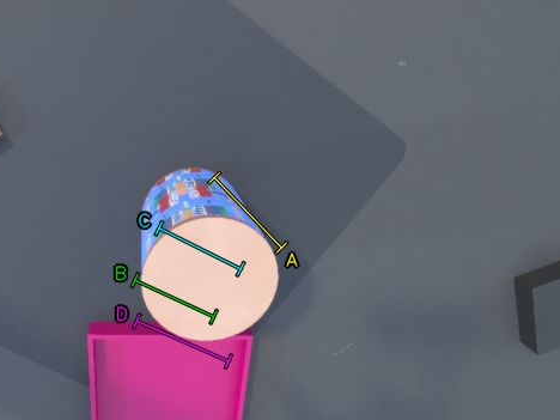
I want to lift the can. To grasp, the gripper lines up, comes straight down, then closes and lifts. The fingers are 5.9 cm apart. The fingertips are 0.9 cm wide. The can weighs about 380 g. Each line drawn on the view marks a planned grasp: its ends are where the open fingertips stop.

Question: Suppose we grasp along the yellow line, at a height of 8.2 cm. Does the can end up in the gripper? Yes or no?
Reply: No
